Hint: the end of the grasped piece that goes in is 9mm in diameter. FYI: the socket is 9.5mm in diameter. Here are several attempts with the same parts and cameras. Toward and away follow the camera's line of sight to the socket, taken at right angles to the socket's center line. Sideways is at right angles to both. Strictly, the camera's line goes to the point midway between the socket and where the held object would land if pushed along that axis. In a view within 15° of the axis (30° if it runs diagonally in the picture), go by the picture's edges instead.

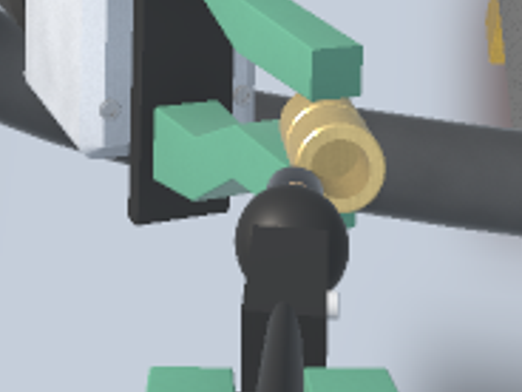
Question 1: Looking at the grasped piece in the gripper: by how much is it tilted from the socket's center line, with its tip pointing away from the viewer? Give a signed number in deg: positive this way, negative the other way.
-2
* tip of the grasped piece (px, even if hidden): (295, 192)

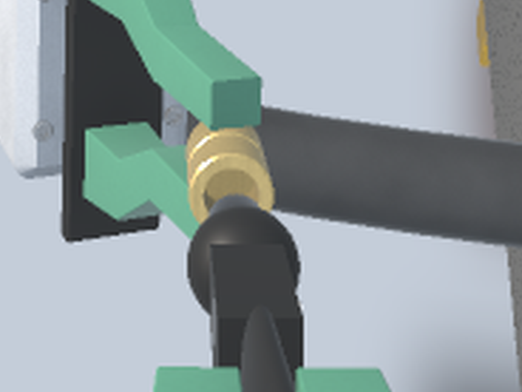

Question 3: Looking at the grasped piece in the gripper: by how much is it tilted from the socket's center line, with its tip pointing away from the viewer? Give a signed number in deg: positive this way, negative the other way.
0
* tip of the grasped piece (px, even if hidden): (235, 221)
